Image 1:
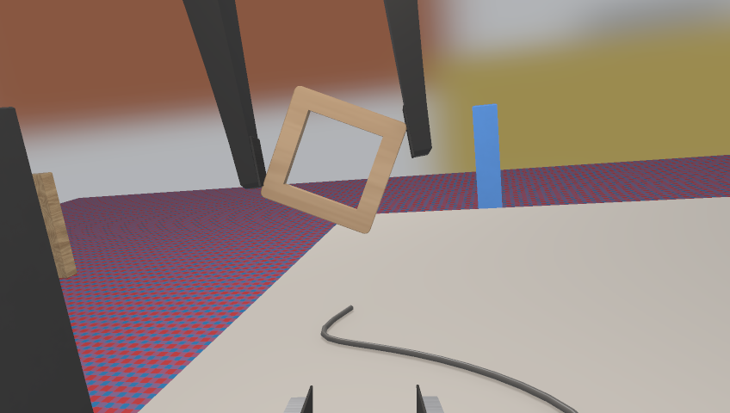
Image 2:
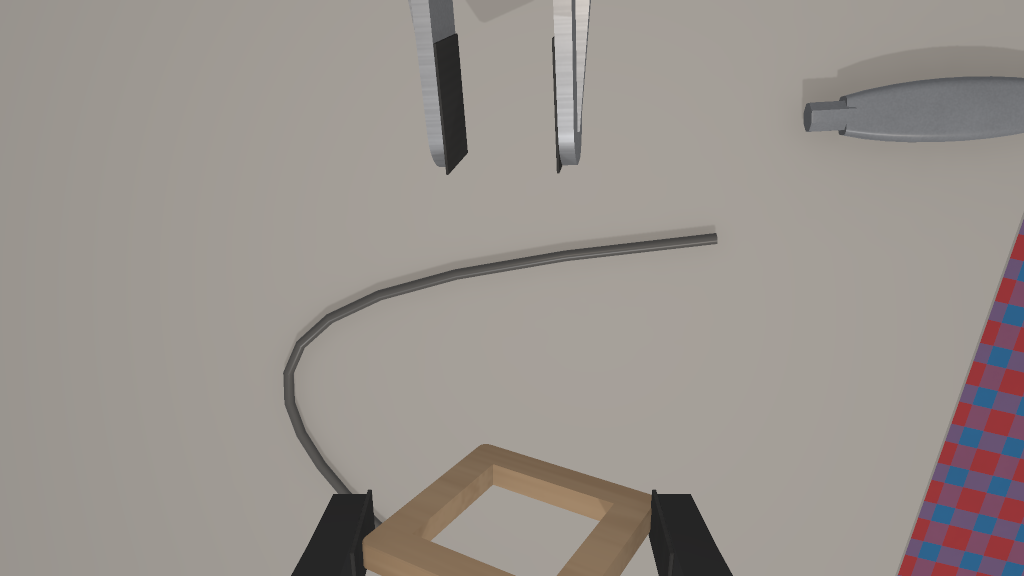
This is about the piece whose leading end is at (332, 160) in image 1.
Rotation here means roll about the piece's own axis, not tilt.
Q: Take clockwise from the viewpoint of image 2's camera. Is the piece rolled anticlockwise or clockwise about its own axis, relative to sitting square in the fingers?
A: clockwise
